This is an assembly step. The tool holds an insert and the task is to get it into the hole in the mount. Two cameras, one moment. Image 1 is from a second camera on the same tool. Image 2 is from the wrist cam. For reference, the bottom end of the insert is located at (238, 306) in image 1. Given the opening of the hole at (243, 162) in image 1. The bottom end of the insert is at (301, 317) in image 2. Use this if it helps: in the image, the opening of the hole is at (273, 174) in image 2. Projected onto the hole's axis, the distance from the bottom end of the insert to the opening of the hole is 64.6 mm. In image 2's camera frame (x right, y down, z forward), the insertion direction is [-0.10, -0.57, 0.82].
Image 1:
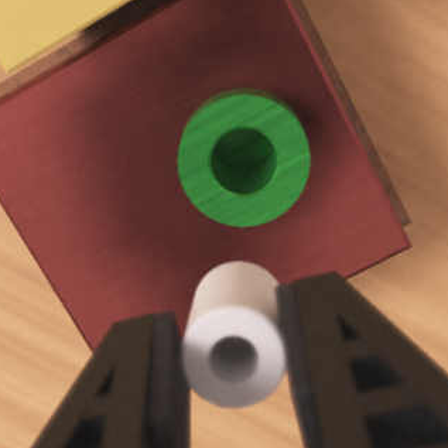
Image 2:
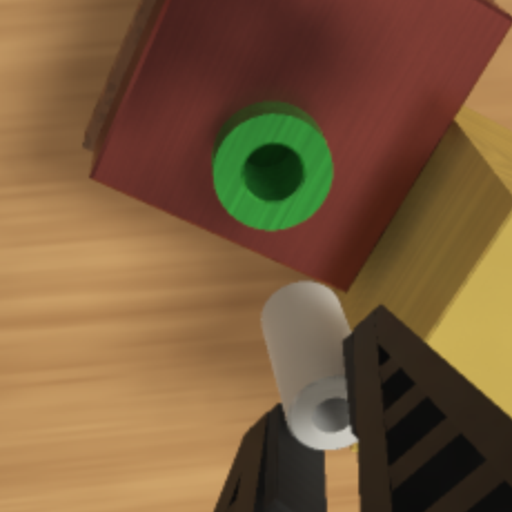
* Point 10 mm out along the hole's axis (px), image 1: (243, 174)
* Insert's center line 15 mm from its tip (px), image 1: (235, 340)
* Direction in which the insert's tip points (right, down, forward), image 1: [0.08, -0.30, 0.95]
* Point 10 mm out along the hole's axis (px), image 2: (278, 193)
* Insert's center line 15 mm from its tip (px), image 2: (322, 381)
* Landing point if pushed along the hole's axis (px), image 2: (263, 153)
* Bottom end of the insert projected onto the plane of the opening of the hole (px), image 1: (239, 188)
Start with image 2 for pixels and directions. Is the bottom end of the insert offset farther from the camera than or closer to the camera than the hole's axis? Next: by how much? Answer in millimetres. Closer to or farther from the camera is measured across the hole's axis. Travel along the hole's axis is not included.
5 mm closer
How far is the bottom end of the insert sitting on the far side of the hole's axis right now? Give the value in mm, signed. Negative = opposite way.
-5
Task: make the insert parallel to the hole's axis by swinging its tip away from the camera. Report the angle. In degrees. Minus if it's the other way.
3.5
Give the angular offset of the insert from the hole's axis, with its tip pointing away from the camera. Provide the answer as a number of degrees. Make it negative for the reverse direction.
-3.5
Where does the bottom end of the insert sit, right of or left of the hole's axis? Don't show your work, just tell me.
Left
